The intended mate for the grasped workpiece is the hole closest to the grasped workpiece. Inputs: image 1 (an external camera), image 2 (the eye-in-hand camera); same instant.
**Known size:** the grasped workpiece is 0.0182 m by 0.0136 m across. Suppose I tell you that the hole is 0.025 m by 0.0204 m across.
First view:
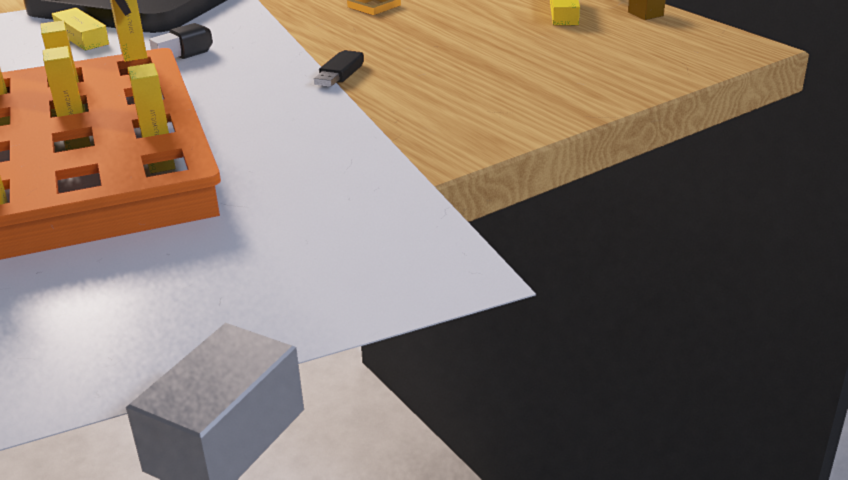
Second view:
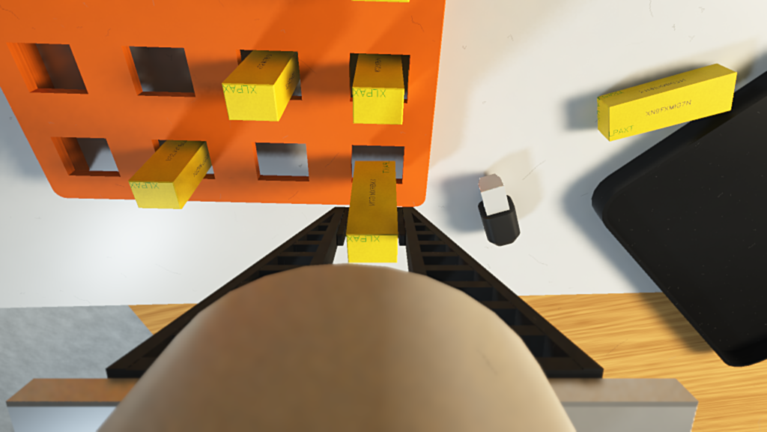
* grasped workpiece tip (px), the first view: (134, 55)
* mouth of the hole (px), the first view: (135, 66)
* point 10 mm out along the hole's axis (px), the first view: (132, 50)
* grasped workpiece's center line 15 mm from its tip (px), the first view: (129, 31)
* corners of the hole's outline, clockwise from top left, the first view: (116, 61), (150, 56), (155, 70), (120, 76)
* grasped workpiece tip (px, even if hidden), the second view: (375, 173)
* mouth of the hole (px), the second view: (377, 165)
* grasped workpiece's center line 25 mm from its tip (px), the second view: (374, 204)
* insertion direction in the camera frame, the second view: [0.00, -0.58, 0.81]
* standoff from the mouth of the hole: 7.2 mm
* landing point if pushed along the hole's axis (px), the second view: (375, 165)
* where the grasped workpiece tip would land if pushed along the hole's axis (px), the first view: (136, 66)
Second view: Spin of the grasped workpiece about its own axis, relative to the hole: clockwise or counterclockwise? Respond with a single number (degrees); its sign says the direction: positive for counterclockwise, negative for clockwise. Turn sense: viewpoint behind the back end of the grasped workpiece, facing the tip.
+2
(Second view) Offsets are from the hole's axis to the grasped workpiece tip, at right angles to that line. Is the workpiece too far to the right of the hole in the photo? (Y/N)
N
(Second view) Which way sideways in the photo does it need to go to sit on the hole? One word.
right
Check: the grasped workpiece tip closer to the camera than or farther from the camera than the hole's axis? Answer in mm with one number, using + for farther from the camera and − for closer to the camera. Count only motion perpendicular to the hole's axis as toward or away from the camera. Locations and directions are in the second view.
+0.5
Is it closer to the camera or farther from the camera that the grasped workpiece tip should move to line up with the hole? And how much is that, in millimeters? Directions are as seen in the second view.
0.5 mm closer
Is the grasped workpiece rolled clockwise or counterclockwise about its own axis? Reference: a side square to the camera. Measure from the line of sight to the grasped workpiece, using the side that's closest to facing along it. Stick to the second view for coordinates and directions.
counterclockwise
